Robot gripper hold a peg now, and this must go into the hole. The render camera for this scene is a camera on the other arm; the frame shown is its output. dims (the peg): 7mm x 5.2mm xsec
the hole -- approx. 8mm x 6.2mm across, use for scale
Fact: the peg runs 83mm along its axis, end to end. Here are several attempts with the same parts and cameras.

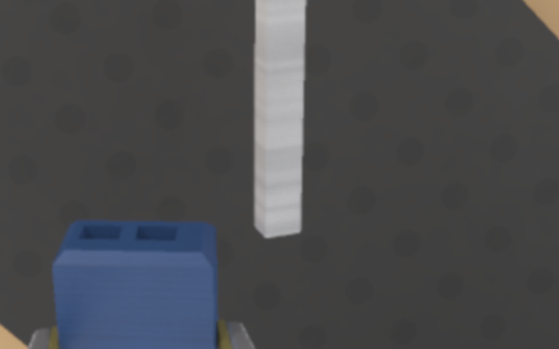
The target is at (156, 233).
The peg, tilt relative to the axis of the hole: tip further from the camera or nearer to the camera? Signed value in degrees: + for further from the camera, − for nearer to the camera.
0.0
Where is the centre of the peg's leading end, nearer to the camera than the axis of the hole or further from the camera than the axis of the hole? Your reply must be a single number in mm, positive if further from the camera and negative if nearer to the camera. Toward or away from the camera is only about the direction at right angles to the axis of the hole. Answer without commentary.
-2.1
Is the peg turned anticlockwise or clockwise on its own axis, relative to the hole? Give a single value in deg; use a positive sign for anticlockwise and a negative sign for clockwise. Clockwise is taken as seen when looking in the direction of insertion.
21.2
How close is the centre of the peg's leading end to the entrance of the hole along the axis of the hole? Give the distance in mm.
1.8 mm

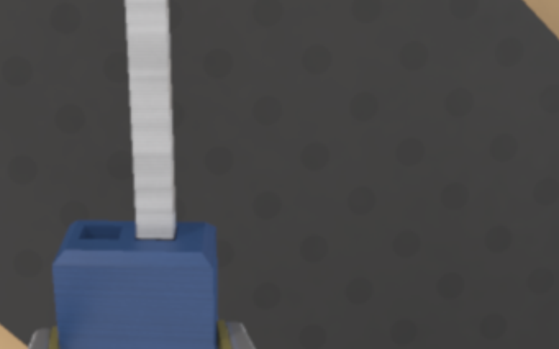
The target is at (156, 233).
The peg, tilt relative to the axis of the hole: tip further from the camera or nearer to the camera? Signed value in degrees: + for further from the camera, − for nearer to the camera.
0.0
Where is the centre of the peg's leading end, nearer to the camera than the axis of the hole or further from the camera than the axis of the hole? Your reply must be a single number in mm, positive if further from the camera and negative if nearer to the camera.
0.0
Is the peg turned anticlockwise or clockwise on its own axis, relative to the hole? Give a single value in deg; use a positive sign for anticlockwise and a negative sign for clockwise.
0.0
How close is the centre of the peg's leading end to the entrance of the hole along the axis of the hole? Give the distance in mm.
0.1 mm

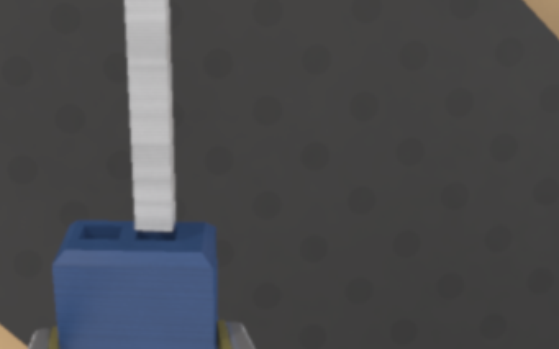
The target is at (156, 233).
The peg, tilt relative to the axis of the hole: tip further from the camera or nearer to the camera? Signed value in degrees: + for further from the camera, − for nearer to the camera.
0.0
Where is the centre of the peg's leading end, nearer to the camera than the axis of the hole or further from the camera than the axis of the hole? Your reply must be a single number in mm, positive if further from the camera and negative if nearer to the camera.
-2.0
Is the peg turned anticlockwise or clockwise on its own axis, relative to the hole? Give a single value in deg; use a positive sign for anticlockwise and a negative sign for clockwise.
-2.5
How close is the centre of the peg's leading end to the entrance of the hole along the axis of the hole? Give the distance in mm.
2.8 mm

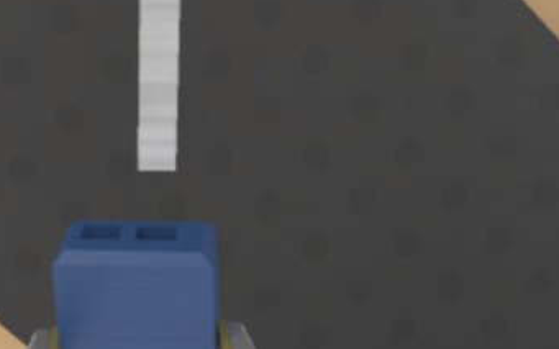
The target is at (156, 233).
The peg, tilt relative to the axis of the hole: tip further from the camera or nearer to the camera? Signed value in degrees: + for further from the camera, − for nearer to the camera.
0.6
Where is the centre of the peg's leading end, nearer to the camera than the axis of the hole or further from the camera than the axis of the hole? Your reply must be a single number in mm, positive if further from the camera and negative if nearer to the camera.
3.9
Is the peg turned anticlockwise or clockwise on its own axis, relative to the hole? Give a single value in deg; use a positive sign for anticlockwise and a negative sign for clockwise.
7.4
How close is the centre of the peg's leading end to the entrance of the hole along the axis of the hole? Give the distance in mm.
12.8 mm

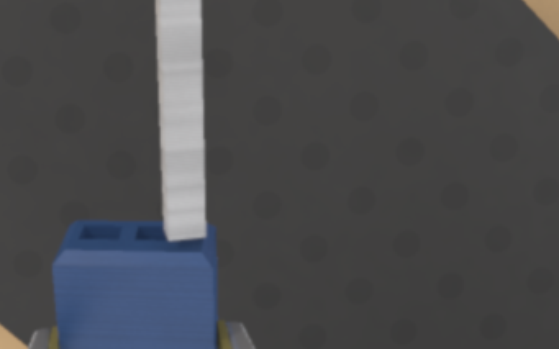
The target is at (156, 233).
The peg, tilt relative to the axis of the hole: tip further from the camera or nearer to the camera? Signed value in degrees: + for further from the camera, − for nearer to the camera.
-1.6
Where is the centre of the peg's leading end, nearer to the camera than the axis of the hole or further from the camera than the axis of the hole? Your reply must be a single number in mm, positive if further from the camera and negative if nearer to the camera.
-4.7
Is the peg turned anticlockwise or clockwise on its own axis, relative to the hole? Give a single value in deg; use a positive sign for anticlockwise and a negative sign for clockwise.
14.9
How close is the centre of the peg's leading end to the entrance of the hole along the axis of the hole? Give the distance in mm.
2.1 mm

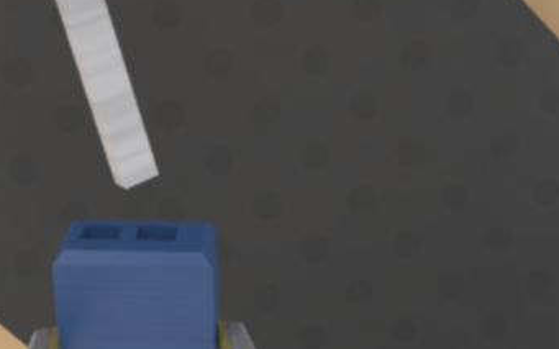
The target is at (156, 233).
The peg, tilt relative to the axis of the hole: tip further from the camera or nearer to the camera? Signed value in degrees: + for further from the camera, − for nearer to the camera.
-2.4
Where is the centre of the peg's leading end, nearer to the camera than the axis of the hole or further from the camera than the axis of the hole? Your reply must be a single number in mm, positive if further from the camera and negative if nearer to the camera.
0.1
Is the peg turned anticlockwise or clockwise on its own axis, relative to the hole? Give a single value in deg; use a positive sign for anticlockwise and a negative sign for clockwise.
31.4
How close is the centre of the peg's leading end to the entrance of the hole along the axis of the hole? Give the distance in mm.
11.7 mm

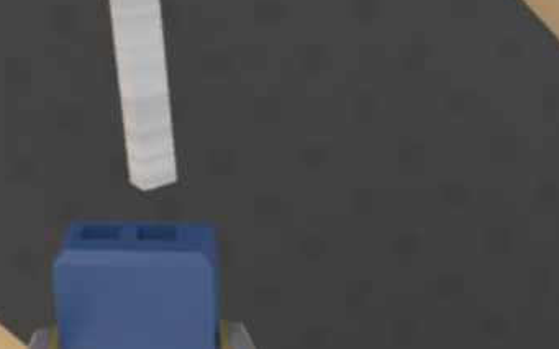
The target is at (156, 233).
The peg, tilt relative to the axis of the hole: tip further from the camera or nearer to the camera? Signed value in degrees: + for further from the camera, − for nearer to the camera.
-0.3
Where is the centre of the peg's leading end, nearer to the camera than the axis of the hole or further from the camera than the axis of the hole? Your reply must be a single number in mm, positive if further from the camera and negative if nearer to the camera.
-2.0
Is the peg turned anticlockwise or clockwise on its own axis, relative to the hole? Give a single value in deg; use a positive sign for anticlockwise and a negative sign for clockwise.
35.1
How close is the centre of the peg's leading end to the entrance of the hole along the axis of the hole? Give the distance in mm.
11.8 mm

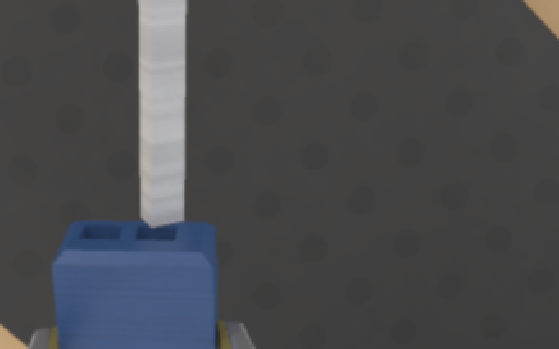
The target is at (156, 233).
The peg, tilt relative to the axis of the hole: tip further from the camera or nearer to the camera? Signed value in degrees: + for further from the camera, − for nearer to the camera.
0.9
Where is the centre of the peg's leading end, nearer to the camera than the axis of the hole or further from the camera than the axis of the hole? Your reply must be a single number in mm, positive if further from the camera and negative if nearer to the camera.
5.6
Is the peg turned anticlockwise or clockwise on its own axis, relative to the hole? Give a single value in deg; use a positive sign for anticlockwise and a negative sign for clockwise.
31.6
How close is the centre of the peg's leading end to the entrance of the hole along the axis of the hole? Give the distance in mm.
0.3 mm
